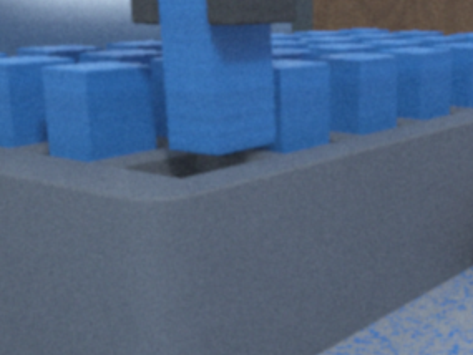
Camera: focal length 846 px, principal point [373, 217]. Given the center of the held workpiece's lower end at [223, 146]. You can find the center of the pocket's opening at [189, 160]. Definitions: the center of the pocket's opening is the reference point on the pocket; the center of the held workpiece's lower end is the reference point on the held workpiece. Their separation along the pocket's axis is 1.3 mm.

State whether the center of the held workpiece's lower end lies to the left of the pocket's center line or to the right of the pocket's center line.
right
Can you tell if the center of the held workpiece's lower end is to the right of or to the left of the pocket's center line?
right
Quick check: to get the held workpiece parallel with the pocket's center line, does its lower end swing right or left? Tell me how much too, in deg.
1 degree left
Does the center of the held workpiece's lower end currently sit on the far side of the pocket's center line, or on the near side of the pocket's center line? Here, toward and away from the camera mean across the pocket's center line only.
far side
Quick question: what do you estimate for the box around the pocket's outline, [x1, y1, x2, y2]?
[109, 146, 265, 176]
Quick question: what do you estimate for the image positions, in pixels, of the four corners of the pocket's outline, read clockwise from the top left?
[109, 164], [196, 146], [265, 156], [181, 176]
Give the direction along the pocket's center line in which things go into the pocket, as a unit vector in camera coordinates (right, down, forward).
[-0.01, 0.97, 0.26]
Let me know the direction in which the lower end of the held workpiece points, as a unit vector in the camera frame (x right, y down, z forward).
[0.01, 0.97, 0.25]
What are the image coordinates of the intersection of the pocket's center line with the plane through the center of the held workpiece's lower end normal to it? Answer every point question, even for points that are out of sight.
[189, 153]
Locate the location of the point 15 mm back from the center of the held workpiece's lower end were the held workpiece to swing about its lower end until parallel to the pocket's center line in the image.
[221, 70]
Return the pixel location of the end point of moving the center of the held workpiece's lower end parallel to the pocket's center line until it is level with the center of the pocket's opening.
[224, 153]
